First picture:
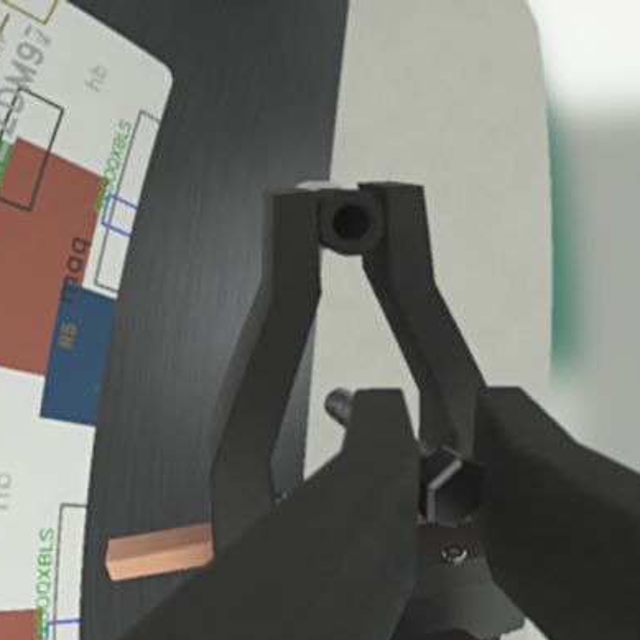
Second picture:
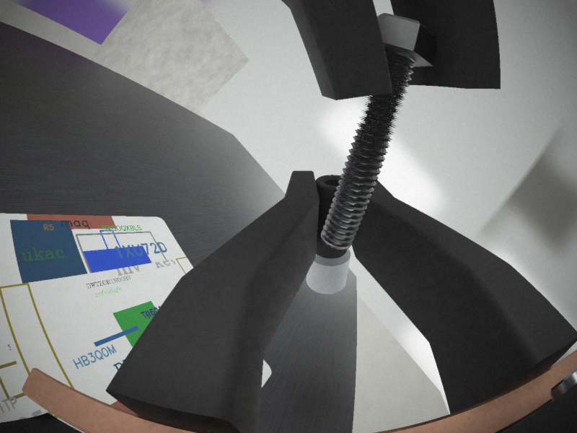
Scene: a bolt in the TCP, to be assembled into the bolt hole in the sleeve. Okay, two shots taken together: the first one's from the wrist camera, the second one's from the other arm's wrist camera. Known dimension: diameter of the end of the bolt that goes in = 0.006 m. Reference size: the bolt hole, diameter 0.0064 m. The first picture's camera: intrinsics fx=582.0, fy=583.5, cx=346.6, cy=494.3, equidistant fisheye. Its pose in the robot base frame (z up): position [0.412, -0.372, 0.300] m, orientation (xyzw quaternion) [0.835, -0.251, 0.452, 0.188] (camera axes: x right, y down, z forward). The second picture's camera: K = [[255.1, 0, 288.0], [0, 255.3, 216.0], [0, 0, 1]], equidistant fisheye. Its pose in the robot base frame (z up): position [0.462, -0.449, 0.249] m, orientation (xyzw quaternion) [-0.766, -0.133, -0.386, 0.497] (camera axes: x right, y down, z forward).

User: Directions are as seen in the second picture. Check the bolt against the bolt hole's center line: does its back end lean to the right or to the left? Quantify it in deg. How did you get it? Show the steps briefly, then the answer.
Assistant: Tip at (335, 240)
30 mm back along its center line: (393, 69)
If it were straight, that would be at (347, 59)
The difference has a component of 47.4 px to the right
At about 6.93 px/mm, that's 47.4 / 6.93 = 6.8 mm
Its back end leans asin(6.8 / 30) = 13° that way, so its tip points to the left
Answer: right, 13°
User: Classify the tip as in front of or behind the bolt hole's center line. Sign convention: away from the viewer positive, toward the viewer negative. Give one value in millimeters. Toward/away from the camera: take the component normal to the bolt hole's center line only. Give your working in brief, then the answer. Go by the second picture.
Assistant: The second picture: tip at (335, 240), bolt hole at (335, 181)
The first picture: tip at (338, 402), bolt hole at (352, 223)
Let g be the gap along the axis, d the offset away from the second picture's camera, and s the offset to the right in the second picture
s ≈ 1.2 mm
In the second picture it looks -10.5 mm out along the axis: 0.94 g + 0.35 d = -10.5
In the first picture it looks 31.5 mm across the axis (down is positive): -0.99 d - 0.15 s = 31.5
Solving: g = 0.7 mm, d = -32.0 mm
Answer: -32.0
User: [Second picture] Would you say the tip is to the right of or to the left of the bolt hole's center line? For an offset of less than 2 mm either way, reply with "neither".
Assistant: neither
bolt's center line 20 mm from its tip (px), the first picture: (394, 445)
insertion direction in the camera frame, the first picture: [-0.23, -0.49, 0.84]
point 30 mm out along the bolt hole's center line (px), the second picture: (340, 75)
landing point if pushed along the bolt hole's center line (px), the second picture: (335, 243)
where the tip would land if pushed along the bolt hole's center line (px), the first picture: (337, 401)
